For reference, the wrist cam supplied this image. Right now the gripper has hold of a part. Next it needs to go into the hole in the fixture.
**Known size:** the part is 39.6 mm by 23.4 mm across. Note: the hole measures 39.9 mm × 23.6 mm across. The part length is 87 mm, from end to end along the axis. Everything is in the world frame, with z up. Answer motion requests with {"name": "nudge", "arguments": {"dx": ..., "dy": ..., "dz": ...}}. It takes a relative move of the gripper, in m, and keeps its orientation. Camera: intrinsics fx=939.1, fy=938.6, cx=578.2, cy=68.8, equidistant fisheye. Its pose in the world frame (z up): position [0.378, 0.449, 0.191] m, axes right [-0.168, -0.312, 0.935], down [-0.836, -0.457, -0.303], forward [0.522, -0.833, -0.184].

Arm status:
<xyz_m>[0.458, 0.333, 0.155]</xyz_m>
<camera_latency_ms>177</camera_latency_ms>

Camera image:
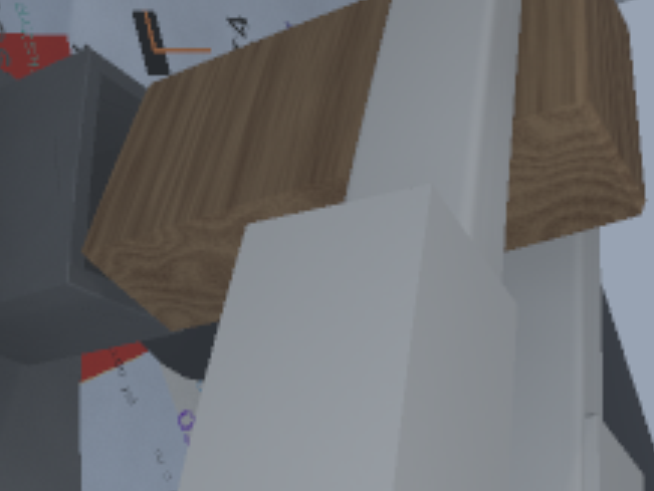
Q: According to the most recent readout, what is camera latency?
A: 177 ms
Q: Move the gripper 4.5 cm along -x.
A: {"name": "nudge", "arguments": {"dx": -0.045, "dy": 0.000, "dz": 0.000}}
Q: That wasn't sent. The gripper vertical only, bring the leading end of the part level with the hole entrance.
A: {"name": "nudge", "arguments": {"dx": 0.000, "dy": 0.000, "dz": -0.009}}
